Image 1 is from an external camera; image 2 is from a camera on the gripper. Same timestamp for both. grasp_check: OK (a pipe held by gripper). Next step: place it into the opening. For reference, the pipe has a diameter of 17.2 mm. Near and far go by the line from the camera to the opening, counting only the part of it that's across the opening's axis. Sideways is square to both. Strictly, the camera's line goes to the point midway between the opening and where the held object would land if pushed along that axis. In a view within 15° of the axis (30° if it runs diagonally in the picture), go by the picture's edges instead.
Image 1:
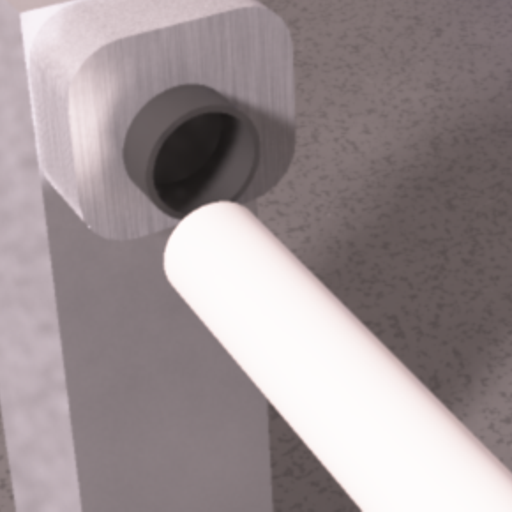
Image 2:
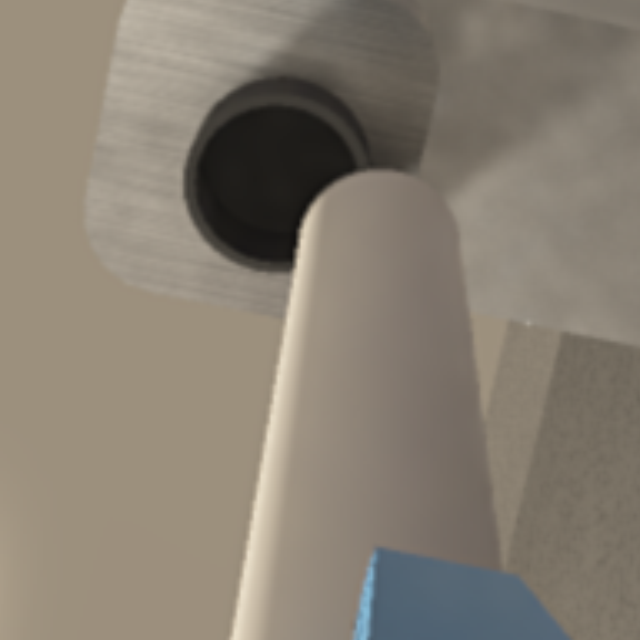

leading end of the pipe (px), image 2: (380, 246)
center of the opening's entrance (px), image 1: (204, 163)
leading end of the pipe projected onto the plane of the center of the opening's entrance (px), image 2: (380, 227)
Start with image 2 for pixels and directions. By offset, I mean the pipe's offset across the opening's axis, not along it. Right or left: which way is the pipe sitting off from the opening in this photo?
right
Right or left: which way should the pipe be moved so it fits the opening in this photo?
left
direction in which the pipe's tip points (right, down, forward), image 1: [-0.50, -0.38, 0.78]
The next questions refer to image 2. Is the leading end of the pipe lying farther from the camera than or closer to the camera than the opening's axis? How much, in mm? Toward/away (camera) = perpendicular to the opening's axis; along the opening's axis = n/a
farther, 4.1 mm
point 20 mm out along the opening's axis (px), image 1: (263, 218)
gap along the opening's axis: 6.5 mm
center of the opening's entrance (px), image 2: (277, 184)
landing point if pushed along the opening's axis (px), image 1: (195, 231)
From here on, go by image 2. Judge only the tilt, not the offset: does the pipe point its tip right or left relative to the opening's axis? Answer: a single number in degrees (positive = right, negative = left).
0.8
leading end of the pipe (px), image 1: (213, 249)
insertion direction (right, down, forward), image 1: [-0.53, -0.38, 0.76]
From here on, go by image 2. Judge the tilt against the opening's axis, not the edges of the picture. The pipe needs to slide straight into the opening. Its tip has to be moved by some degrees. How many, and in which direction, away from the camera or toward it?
1.8 degrees, away from the camera.
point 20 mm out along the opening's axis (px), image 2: (265, 240)
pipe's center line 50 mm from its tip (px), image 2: (376, 470)
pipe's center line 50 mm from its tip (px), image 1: (368, 418)
